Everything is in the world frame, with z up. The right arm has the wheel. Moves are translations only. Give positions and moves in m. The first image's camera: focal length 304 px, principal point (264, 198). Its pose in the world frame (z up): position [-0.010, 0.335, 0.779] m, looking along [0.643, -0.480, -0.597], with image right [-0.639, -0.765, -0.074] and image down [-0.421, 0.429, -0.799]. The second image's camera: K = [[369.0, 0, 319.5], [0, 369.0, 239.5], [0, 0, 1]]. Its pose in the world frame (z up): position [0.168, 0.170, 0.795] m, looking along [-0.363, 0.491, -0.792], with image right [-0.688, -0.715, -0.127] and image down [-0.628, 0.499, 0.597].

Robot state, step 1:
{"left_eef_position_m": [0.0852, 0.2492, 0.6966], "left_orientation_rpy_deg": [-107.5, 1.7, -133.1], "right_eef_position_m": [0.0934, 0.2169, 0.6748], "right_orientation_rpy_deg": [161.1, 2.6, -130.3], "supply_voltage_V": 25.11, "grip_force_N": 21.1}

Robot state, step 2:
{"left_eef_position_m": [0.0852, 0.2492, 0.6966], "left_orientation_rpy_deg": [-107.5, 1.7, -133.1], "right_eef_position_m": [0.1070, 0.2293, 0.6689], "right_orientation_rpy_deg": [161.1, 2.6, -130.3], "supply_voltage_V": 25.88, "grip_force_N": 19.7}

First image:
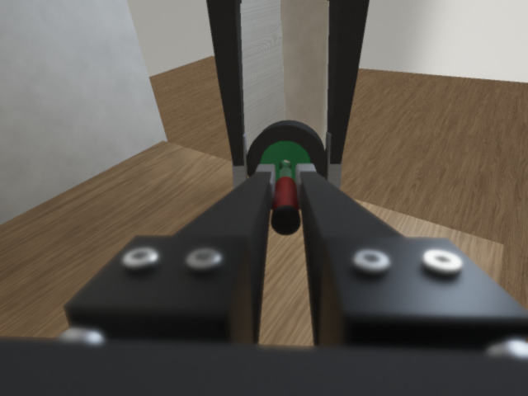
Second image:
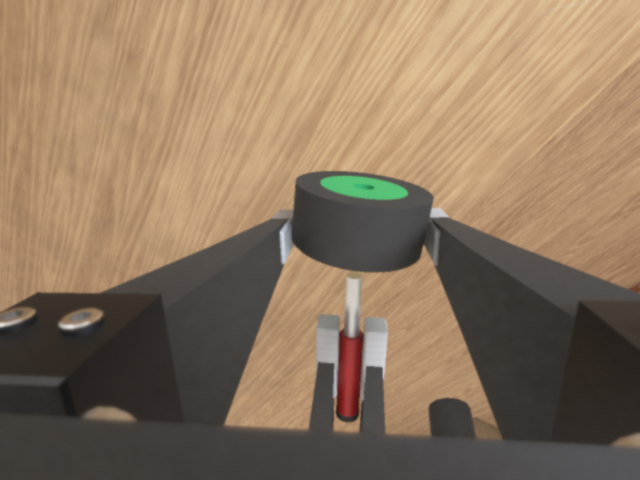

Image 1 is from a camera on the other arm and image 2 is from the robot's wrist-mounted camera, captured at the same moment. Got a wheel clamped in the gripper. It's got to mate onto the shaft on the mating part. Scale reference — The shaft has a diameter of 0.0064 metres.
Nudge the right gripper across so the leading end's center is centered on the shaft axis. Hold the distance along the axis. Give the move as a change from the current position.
[-0.0002, -0.0001, -0.0003]
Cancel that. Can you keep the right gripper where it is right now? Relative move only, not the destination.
[0.0000, 0.0000, 0.0000]
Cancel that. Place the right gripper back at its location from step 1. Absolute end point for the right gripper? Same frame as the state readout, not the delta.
[0.0934, 0.2169, 0.6748]
